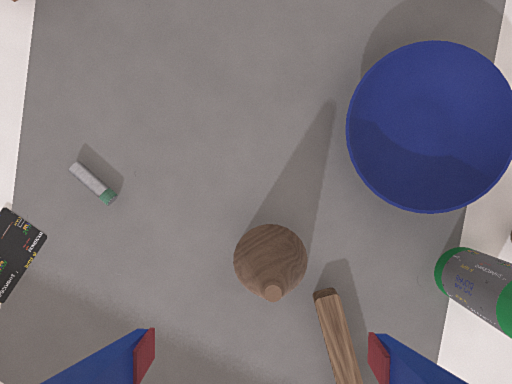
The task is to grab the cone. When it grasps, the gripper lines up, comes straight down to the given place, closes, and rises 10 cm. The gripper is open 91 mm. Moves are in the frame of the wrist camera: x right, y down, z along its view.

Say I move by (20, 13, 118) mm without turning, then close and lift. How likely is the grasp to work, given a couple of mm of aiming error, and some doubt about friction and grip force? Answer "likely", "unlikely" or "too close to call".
too close to call
